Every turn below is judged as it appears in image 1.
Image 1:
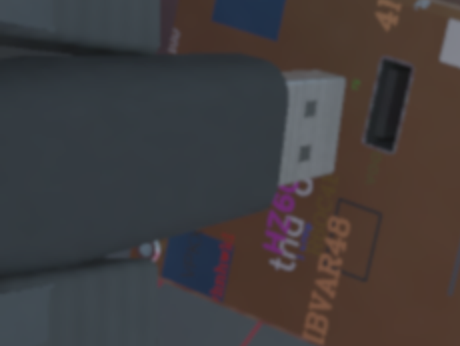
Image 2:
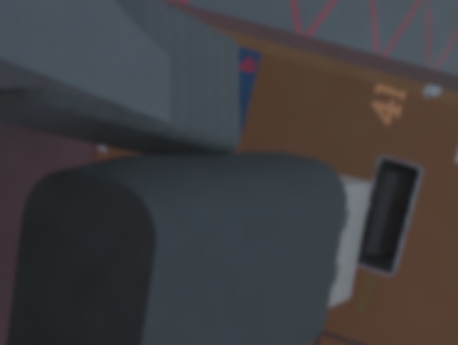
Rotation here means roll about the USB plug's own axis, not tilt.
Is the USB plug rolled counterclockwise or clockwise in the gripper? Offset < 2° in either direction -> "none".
Clockwise
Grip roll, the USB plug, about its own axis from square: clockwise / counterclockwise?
Clockwise
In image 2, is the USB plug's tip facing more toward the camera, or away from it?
Away
